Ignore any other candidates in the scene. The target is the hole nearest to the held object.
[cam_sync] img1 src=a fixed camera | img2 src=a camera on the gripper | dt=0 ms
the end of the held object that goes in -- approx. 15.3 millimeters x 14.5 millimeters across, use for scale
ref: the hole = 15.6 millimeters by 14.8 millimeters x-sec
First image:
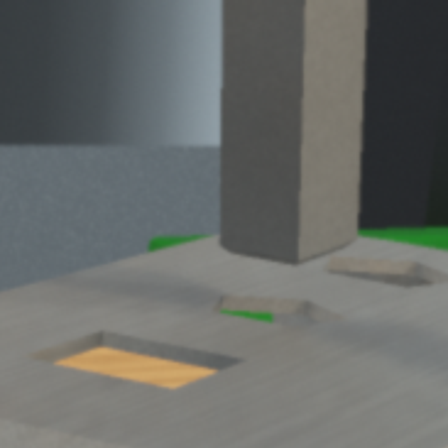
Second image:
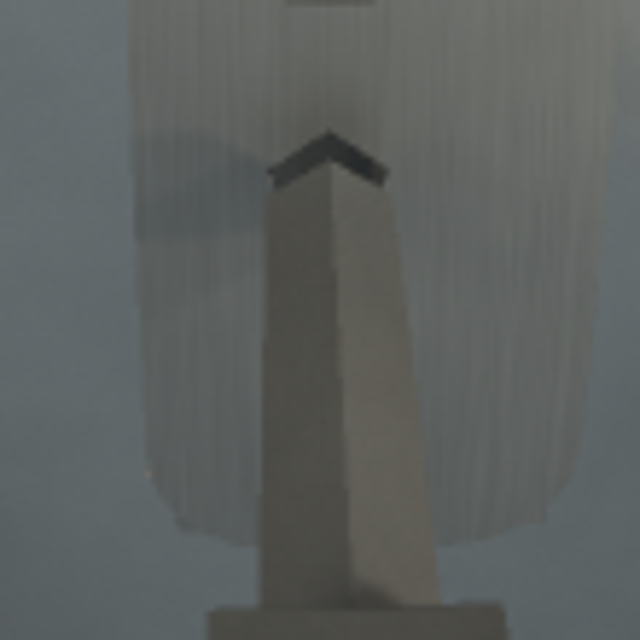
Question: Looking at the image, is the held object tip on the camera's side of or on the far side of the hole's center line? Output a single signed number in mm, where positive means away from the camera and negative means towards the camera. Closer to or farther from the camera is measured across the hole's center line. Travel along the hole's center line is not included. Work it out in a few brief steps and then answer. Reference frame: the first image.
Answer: The first image: tip at (284, 244), hole at (276, 310)
The second image: tip at (328, 206), hole at (328, 187)
Let g be the gap along the axis, d the offset away from the first image's camera, and s the offset to the right in the first image
s ≈ 0.2 mm
In the first image it looks 7.2 mm out along the axis: 0.98 g + 0.2 d = 7.2
In the second image it looks 2.4 mm out along the axis: 0.44 g - 0.84 d - 0.3 s = 2.4
Solving: g = 7.2 mm, d = 0.8 mm
So: +0.8
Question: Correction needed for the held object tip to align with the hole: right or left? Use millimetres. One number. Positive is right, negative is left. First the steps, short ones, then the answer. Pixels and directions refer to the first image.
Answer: Tip at (284, 244), hole at (276, 310)
Gap along the axis ≈ 7.2 mm
Pushed straight in, it lands at (277, 308)
Its miss has a component of 1.6 px right
Scale that way ≈ 9.0 px/mm
Offset = 1.6 / 9.0 = 0.2 mm
So: -0.2
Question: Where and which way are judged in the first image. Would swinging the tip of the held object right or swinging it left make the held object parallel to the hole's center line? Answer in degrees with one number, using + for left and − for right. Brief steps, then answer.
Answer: Tip at (284, 244)
20 mm back along its center line: (288, 63)
If it were straight, that would be at (302, 57)
The difference has a component of 13.4 px left
At about 9.4 px/mm, that's 13.4 / 9.4 = 1.4 mm
Its back end leans asin(1.4 / 20) = 4° that way, so its tip points right
So: +4
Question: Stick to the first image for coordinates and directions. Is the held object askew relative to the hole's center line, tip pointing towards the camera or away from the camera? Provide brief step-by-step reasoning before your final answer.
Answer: If it were straight, the held object would be seen about 80° from end-on
It's seen about 70° from end-on
Its back end leans 80 - 70 = 10° towards the camera, so its tip points away from the camera
So: away
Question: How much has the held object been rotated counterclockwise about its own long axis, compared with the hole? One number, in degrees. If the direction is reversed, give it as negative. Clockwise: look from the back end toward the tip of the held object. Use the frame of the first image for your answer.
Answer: 0
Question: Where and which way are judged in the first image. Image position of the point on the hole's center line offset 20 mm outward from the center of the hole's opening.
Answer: (294, 126)
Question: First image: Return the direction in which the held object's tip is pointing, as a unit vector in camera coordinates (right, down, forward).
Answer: [-0.03, 0.85, 0.53]
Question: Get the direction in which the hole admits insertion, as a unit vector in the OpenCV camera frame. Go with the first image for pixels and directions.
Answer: [-0.10, 0.92, 0.37]
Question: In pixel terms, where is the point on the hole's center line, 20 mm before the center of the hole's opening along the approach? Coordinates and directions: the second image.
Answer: (333, 261)
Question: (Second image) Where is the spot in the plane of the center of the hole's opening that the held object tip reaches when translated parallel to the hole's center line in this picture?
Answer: (327, 181)
